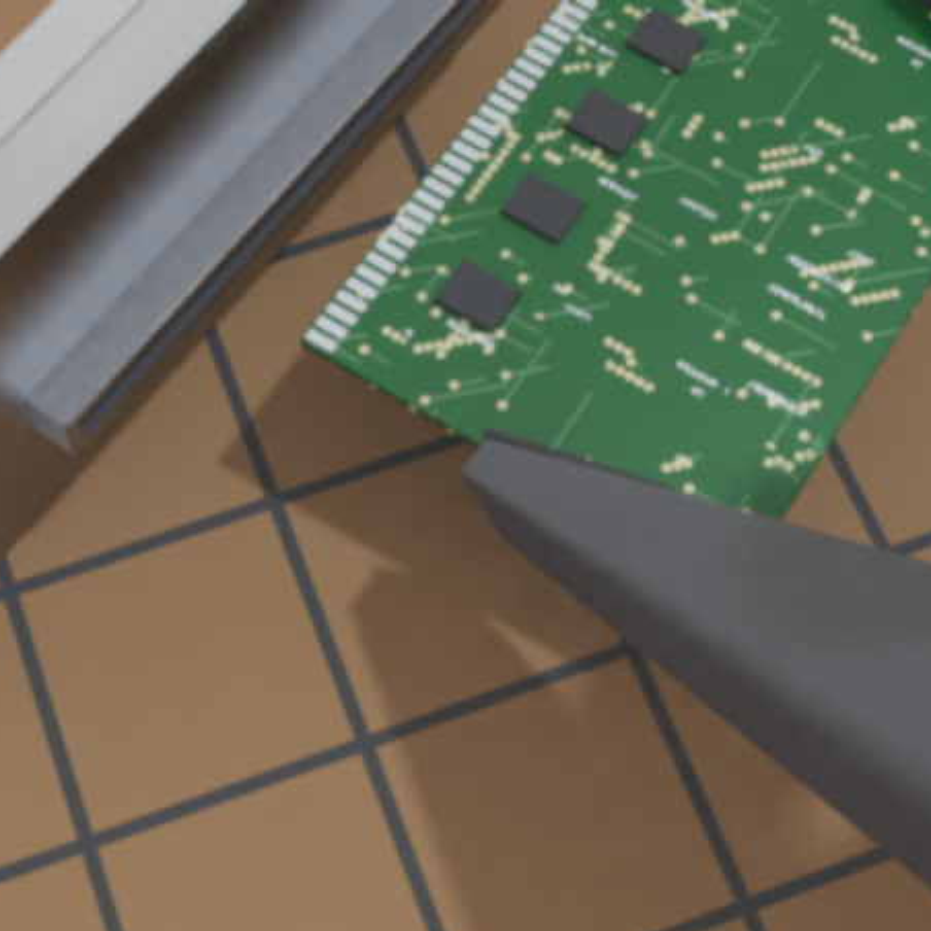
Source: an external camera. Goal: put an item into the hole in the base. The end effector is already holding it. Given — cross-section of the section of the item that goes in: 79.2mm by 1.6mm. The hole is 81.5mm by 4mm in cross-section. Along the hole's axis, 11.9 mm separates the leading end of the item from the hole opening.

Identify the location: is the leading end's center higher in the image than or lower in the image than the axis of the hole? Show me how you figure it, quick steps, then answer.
Leading end at (489, 96), hole at (306, 183)
Gap along the axis ≈ 11.9 mm
Pushed straight in, it lands at (408, 48)
Its miss has a component of 167.8 px toward the top of the picture
Scale that way ≈ 8.46 px/mm
Offset = 167.8 / 8.46 = 19.8 mm
Answer: higher

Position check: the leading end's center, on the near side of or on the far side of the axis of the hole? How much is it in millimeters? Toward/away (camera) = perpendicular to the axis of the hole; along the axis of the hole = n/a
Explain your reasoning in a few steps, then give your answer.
Leading end at (489, 96), hole at (306, 183)
Gap along the axis ≈ 11.9 mm
Pushed straight in, it lands at (408, 48)
Its miss has a component of 20.4 px to the far side
Scale that way ≈ 3.33 px/mm
Offset = 20.4 / 3.33 = 6.1 mm
Answer: far side, 6.1 mm

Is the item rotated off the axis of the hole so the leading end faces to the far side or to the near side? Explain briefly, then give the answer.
Leading end at (489, 96)
50 mm back along its center line: (860, 297)
If it were straight, that would be at (850, 308)
The difference has a component of 5.0 px to the far side
At about 1.53 px/mm, that's 5.0 / 1.53 = 3.3 mm
Its rear end leans asin(3.3 / 50) = 4° that way, so its leading end points to the near side
Answer: near side

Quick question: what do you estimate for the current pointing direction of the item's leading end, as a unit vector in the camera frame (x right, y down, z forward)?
[-0.85, -0.49, 0.20]
